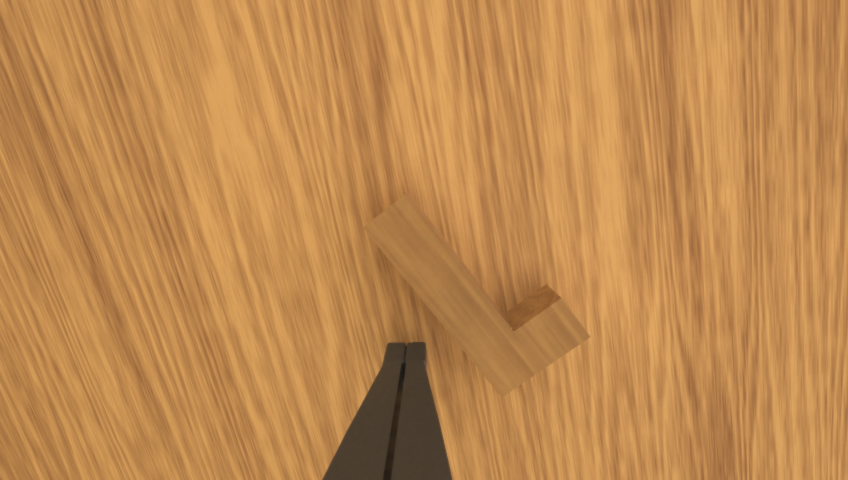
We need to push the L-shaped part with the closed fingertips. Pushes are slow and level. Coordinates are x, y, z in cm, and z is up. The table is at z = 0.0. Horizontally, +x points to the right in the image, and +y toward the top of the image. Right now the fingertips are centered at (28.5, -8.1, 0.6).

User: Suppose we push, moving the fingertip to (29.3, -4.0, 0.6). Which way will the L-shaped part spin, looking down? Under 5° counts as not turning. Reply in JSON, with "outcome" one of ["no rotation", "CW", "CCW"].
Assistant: {"outcome": "CW"}

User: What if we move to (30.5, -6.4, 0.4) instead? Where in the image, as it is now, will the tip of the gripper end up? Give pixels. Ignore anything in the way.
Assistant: (454, 318)

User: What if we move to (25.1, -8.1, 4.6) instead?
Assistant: (296, 416)
